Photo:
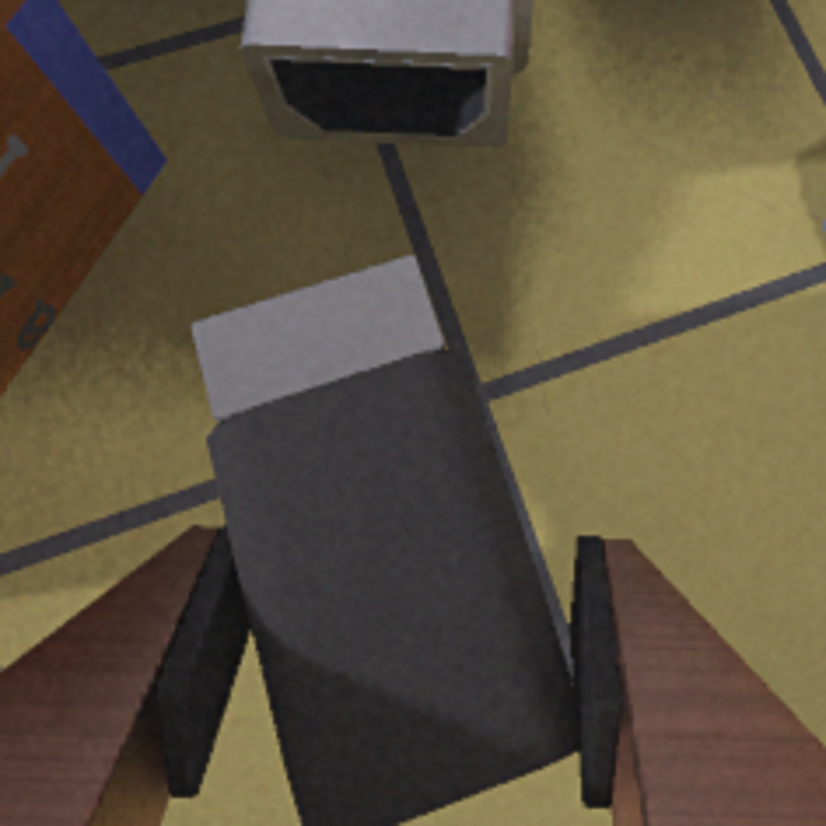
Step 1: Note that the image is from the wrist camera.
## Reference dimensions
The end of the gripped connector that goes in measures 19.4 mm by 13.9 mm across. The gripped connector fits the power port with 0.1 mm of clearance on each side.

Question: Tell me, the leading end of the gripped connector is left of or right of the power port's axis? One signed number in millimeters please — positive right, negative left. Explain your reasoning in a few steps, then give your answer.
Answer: Leading end at [316, 309], power port at [384, 100]
Gap along the axis ≈ 21.0 mm
Pushed straight in, it lands at [337, 104]
Its miss has a component of 46.6 px left
Scale that way ≈ 10.34 px/mm
Offset = 46.6 / 10.34 = 4.5 mm
Answer: -4.5
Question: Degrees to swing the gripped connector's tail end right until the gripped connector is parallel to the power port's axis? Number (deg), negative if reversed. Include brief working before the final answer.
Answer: Leading end at [316, 309]
30 mm back along its center line: [413, 645]
If it were straight, that would be at [280, 667]
The difference has a component of 130.0 px right
At about 12.44 px/mm, that's 130.0 / 12.44 = 10.5 mm
Its tail end leans asin(10.5 / 30) = 20° that way, so its leading end points left
Answer: -20
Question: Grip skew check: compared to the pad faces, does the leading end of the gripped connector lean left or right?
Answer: left
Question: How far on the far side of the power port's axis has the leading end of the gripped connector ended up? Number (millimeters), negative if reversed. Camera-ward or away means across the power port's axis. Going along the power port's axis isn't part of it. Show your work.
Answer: Leading end at [316, 309], power port at [384, 100]
Gap along the axis ≈ 21.0 mm
Pushed straight in, it lands at [337, 104]
Its miss has a component of 8.8 px away from the camera
Scale that way ≈ 4.76 px/mm
Offset = 8.8 / 4.76 = 1.8 mm
Answer: 1.8
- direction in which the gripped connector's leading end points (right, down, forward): [-0.32, -0.90, 0.31]
